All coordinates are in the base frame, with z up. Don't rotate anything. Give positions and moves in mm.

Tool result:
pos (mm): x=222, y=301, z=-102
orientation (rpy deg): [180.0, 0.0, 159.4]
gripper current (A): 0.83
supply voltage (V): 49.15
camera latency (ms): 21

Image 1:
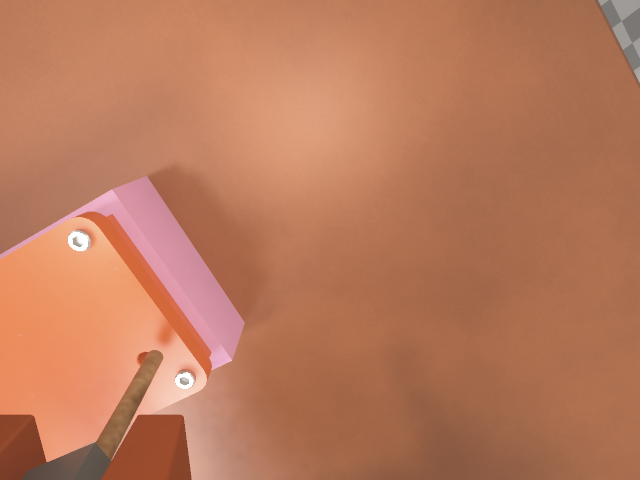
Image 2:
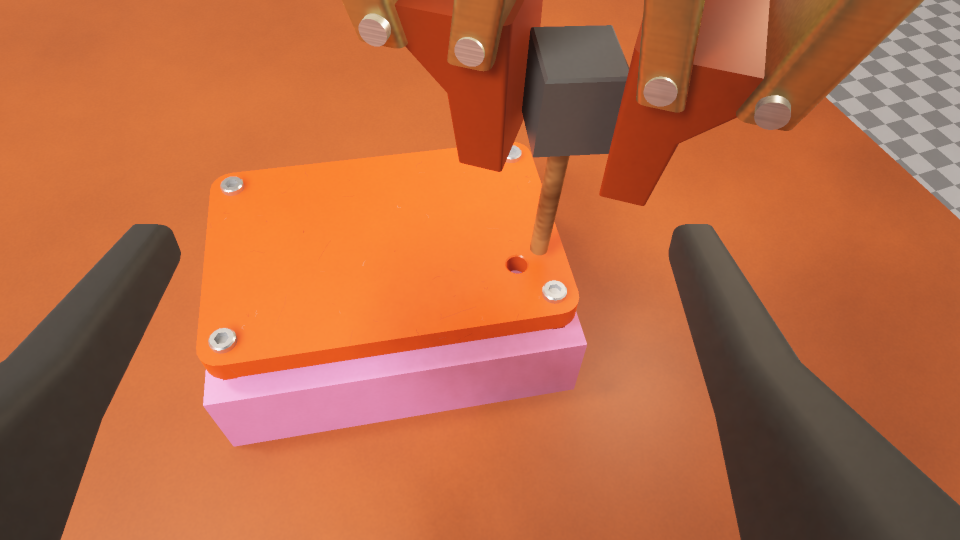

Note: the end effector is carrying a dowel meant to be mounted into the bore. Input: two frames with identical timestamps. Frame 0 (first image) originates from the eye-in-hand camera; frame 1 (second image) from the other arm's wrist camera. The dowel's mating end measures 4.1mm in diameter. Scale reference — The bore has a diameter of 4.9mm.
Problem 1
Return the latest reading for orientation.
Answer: [180.0, 0.0, 159.4]
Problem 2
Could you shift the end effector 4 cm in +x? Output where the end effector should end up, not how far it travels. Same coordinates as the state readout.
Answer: x=262, y=301, z=-102
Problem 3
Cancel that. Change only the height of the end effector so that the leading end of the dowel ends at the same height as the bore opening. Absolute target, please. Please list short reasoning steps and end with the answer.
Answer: Now at x=222, y=301, z=-102
Move by x=0, y=0, z=-3
x: 222 + 0 = 222
y: 301 + 0 = 301
z: -102 - 3 = -105
Answer: x=222, y=301, z=-105
